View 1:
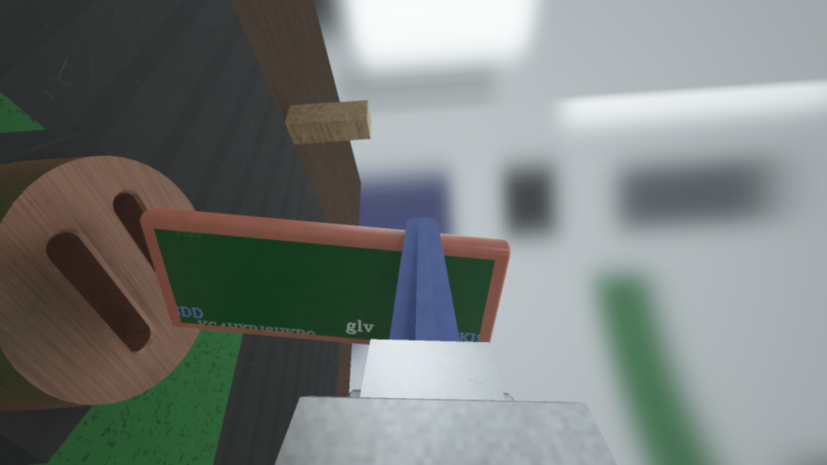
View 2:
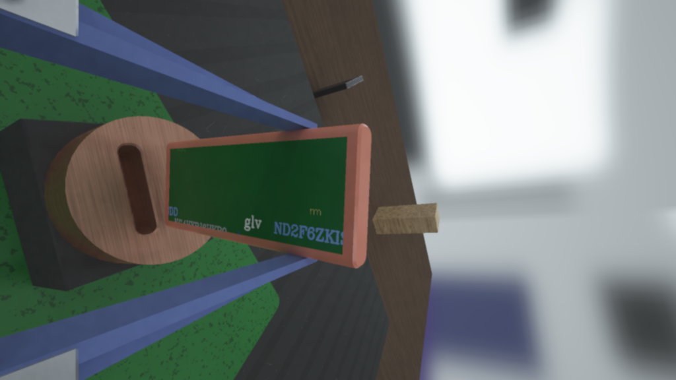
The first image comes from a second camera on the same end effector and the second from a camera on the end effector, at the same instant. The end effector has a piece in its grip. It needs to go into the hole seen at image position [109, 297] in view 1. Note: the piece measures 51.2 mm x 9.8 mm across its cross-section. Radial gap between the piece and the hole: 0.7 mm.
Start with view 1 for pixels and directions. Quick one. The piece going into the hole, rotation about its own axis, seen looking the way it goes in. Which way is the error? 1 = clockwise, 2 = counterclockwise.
1

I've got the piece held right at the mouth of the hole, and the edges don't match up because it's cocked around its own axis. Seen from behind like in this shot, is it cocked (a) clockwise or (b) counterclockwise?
a

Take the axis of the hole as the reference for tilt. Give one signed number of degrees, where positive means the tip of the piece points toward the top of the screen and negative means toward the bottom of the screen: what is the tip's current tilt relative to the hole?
9

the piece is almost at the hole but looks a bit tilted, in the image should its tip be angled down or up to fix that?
its tip should be angled down.

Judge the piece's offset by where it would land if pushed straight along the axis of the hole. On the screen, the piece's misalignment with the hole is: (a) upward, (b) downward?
(a) upward

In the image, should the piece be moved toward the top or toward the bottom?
Bottom

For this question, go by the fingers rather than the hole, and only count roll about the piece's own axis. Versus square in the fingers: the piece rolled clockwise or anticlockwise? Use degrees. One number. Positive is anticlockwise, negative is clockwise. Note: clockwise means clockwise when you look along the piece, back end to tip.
0

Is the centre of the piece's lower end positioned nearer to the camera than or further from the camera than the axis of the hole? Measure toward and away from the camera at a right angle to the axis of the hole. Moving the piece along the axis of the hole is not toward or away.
Further
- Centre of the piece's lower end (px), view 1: x=164, y=270
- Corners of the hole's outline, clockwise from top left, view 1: x=42, y=247, x=73, y=226, x=156, y=332, x=139, y=356
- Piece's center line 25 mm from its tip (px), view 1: x=229, y=276
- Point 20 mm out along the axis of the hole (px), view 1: x=166, y=293
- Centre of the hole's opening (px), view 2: x=139, y=190
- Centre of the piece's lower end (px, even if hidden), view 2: x=173, y=184
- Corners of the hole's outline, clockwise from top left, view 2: x=117, y=144, x=139, y=144, x=159, y=231, x=138, y=236
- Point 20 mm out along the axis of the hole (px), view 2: x=159, y=186
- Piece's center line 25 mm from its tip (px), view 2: x=197, y=186
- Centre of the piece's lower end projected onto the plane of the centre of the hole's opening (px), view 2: x=161, y=186
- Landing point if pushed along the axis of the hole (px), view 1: x=133, y=273

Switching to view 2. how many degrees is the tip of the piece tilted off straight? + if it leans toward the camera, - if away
-6°

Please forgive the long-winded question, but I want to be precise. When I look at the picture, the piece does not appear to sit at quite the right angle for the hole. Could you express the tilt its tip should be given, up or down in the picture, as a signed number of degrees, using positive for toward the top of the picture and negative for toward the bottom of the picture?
-7°

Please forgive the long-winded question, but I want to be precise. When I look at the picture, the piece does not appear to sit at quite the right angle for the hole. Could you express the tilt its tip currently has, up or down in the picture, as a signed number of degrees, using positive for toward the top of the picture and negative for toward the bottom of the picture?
+7°
